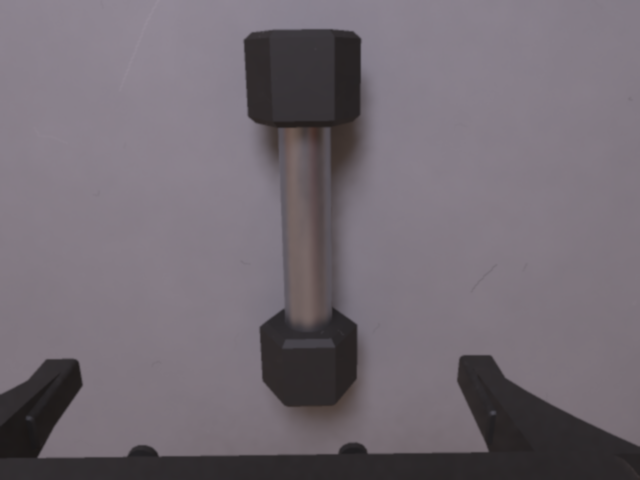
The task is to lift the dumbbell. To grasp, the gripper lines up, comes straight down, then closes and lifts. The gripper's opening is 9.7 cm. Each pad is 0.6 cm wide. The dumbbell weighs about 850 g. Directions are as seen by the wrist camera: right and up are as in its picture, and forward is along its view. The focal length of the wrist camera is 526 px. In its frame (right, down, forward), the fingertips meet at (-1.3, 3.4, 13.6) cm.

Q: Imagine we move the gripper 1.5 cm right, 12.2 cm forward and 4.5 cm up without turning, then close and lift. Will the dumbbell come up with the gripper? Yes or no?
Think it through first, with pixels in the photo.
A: Open fingertips: (225, 217) and (423, 217)
Their height above the table: 1.7 cm
Way in: clear.
The fingers overlap it by 1.7 cm from their tips.
Width at the pads: 2.3 cm
Once gripped, the pads press on it head-on.
Weight: about 850 g
Center of mass: (306, 227), 0.4 cm horizontally from the middle of where it's gripped
The pads can hold that.
Answer: Yes
